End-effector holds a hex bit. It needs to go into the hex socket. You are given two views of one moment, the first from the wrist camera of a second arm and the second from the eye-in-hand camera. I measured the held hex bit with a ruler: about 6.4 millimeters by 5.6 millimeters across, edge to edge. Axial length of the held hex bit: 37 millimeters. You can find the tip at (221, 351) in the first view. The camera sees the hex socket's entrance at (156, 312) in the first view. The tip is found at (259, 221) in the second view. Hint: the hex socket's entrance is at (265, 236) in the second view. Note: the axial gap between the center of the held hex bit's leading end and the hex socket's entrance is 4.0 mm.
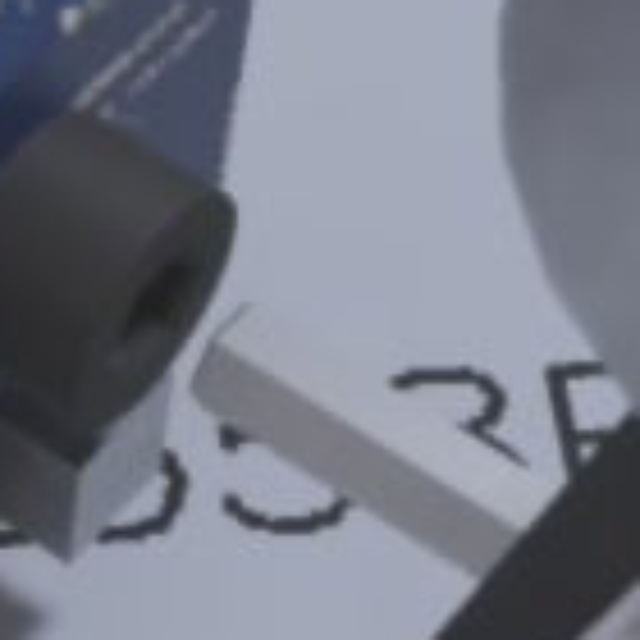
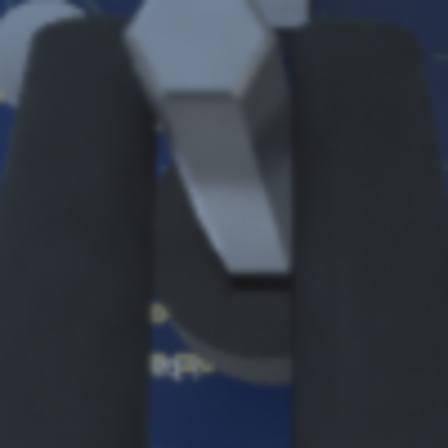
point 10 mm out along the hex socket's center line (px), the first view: (317, 412)
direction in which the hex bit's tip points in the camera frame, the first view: [-0.78, -0.54, 0.30]
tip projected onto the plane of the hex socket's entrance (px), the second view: (264, 236)
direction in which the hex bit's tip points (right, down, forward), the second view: [0.07, 0.32, 0.94]
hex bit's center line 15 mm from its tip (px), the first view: (467, 504)
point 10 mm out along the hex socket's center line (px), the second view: (252, 196)
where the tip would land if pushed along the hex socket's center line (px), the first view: (157, 312)
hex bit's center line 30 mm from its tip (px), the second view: (212, 77)
